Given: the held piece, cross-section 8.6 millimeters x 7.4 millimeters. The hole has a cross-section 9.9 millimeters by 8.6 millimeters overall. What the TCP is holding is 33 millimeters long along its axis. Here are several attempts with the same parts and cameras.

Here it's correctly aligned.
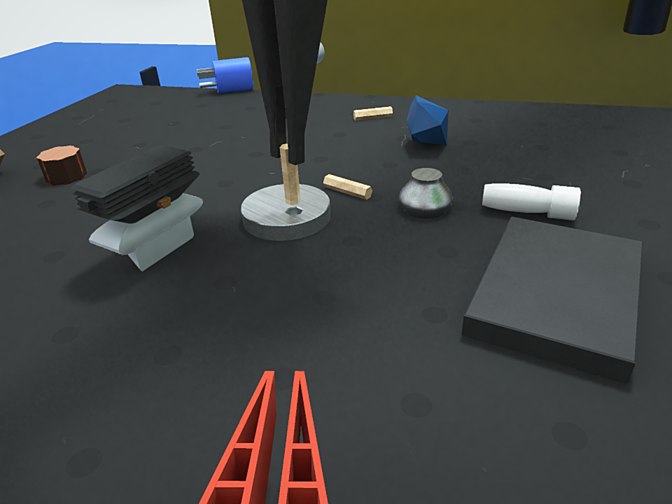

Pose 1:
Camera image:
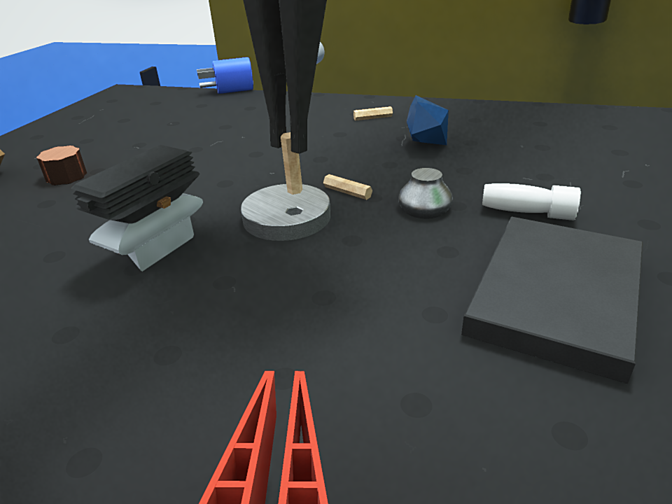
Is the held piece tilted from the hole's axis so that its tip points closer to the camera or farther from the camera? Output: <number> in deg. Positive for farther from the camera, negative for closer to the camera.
3

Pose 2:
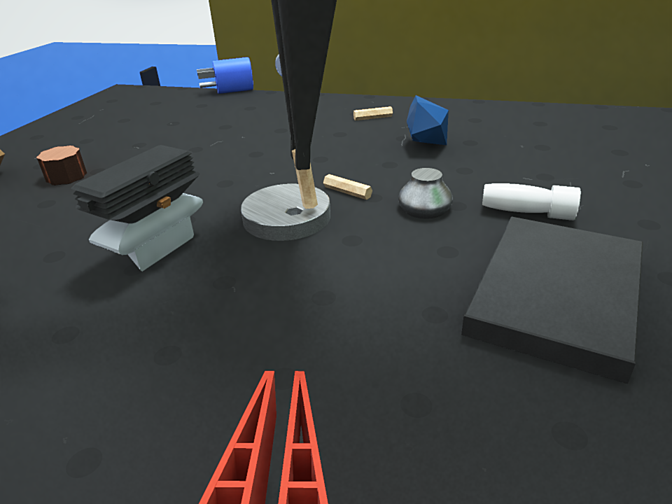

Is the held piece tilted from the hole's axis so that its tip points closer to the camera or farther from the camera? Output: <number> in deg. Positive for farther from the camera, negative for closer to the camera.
-3

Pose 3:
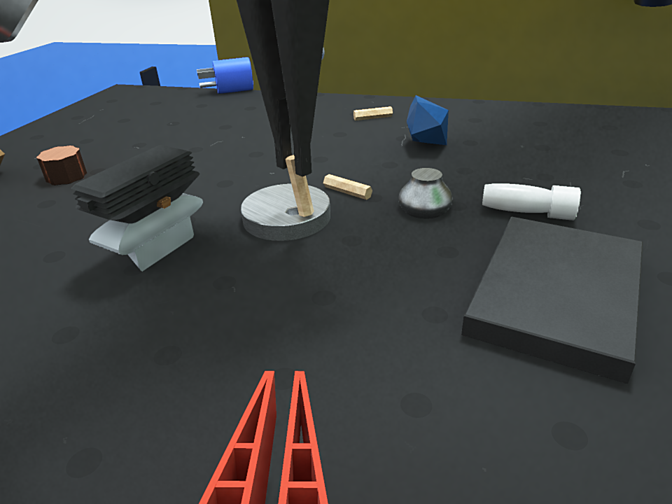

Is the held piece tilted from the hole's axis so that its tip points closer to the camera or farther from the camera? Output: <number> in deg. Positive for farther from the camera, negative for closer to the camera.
-6

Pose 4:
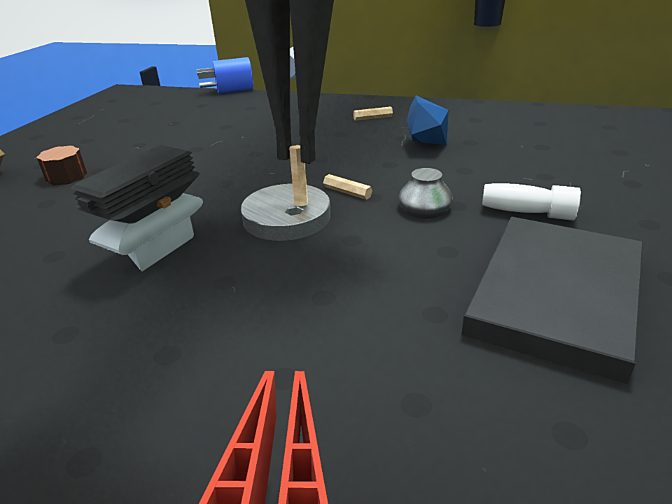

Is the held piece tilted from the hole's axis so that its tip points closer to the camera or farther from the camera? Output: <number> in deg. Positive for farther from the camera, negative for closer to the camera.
-8

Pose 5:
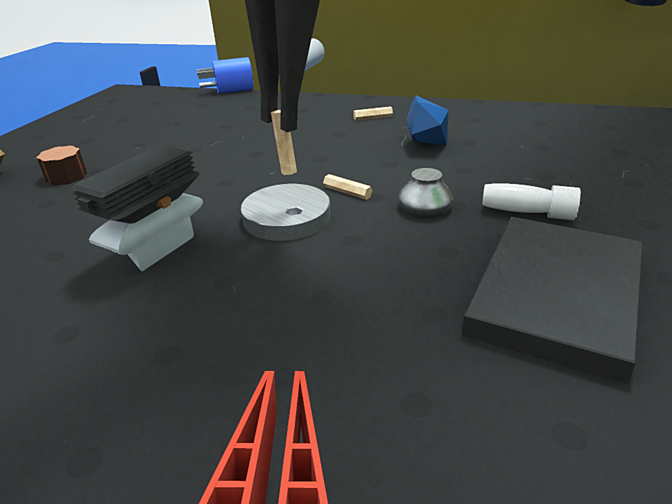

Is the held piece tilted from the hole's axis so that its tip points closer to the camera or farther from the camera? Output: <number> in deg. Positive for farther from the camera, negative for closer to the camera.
-8

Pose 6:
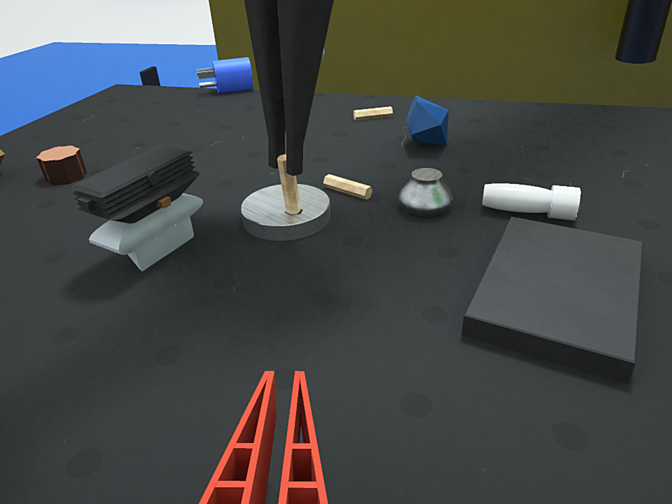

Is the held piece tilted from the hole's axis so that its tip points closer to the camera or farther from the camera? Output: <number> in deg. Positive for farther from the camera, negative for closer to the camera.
2

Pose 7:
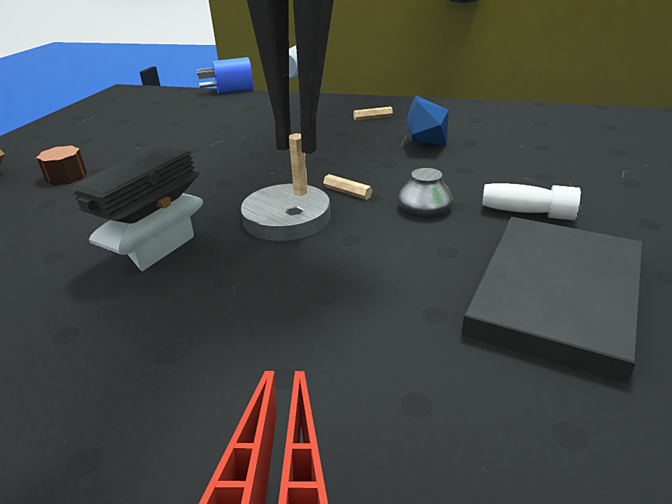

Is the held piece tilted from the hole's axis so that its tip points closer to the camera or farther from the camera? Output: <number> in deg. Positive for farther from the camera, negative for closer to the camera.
3
